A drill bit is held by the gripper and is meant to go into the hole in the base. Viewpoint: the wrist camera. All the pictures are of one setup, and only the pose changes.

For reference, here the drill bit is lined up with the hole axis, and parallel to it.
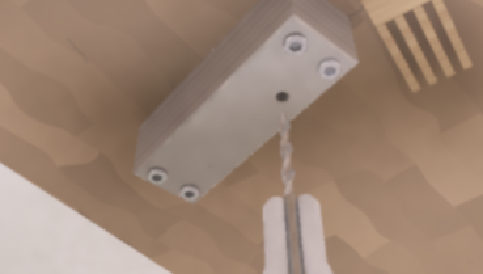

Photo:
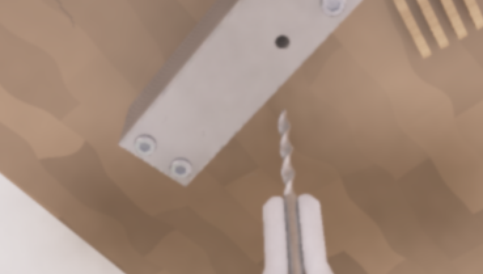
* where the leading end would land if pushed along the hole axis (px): x=283, y=110

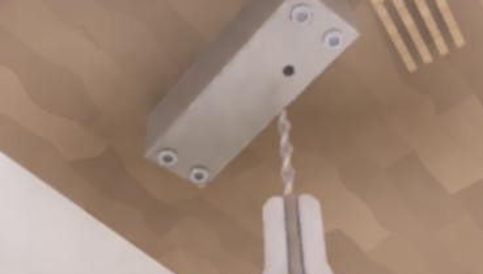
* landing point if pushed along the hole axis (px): x=277, y=75

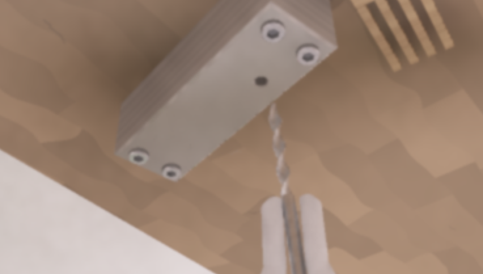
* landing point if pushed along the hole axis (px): x=271, y=82

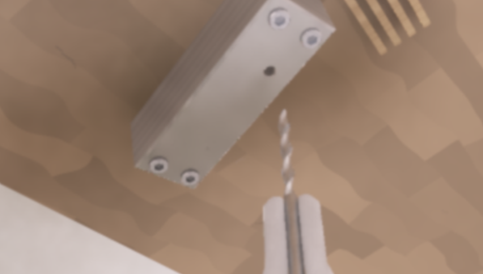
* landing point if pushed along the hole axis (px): x=265, y=64
